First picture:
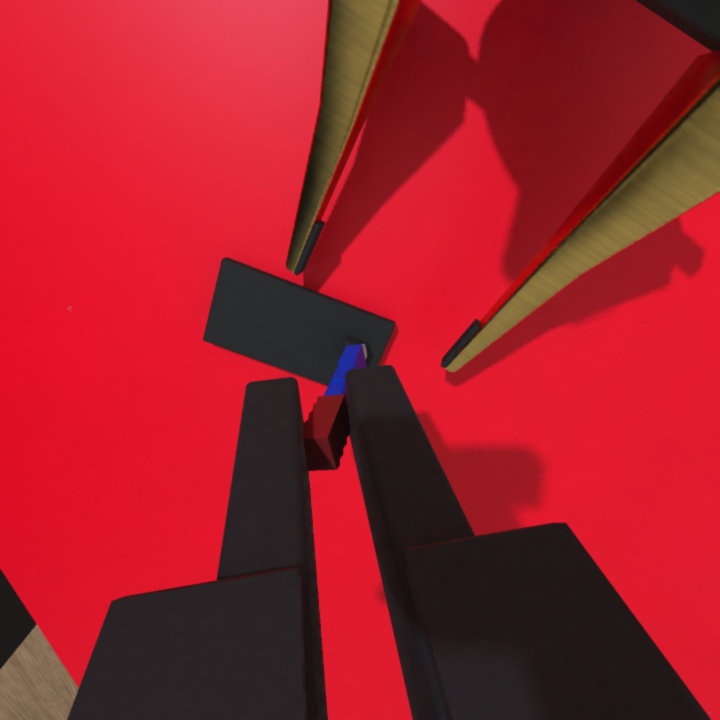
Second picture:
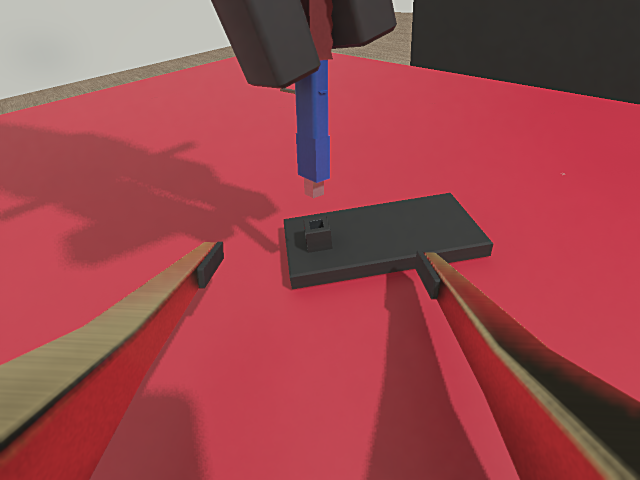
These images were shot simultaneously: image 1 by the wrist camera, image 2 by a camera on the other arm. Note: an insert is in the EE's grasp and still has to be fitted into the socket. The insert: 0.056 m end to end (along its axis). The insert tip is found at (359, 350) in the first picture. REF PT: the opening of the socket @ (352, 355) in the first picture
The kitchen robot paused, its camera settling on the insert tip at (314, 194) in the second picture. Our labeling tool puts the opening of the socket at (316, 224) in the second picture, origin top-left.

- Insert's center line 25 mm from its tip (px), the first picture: (345, 385)
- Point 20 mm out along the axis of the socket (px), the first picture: (349, 375)
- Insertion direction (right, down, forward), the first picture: [0.06, -0.38, 0.93]
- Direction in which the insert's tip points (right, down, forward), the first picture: [0.19, -0.45, 0.88]
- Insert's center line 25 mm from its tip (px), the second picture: (312, 113)
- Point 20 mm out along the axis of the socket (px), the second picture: (310, 176)
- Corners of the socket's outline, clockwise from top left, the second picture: (308, 221), (322, 219), (324, 227), (310, 229)
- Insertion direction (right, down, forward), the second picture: [0.10, 0.79, 0.61]
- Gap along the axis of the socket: 18.6 mm
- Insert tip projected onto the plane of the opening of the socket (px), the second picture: (319, 240)
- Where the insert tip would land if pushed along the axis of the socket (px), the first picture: (361, 334)
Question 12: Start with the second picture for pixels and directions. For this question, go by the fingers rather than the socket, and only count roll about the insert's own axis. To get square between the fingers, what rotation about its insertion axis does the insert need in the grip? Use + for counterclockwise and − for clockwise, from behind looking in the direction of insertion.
-8°
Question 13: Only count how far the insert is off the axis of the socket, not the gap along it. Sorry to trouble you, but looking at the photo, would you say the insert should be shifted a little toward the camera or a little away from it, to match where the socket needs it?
away
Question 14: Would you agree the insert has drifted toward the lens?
Yes
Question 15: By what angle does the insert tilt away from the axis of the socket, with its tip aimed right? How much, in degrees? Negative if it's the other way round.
-5
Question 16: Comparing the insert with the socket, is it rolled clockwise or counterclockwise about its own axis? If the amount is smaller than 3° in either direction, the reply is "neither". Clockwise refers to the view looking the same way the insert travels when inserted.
Counterclockwise
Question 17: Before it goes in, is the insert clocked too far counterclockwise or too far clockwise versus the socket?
counterclockwise
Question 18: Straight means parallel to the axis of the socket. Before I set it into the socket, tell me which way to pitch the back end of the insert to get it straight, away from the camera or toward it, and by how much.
Toward the camera by 7°
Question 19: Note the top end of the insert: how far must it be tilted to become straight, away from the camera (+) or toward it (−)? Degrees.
-7°
